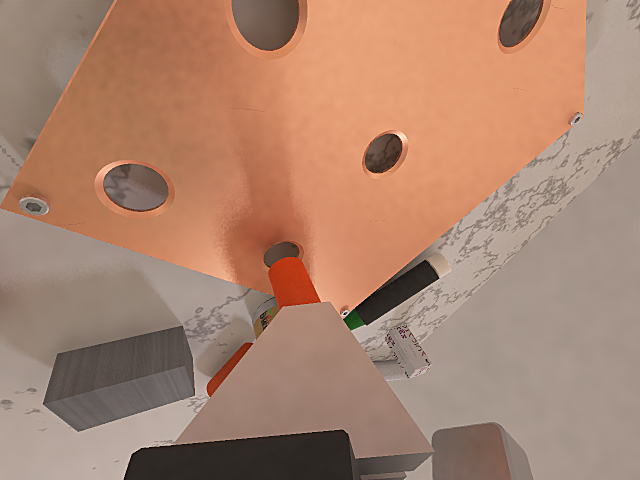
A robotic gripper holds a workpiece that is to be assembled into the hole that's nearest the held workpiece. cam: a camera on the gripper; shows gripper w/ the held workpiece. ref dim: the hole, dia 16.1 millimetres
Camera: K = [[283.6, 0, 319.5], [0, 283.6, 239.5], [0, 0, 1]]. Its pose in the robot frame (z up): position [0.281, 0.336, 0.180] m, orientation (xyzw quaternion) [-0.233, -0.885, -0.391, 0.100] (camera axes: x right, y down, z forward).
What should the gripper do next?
It's lined up and straight, so slide it straight in.
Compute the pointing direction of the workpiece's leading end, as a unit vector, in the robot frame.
[0.00, 0.00, -1.00]
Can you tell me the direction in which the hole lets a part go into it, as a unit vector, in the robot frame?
[0.00, 0.00, -1.00]
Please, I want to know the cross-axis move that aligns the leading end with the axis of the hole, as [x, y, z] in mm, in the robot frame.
[-0.5, 0.1, 0.0]
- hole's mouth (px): (282, 257)
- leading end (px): (286, 270)
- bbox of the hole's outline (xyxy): [264, 243, 300, 271]
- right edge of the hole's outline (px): (299, 251)
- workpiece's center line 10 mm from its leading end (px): (293, 288)
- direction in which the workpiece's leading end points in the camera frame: [-0.36, -0.64, 0.67]
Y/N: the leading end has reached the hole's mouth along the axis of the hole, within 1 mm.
no
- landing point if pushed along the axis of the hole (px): (281, 258)
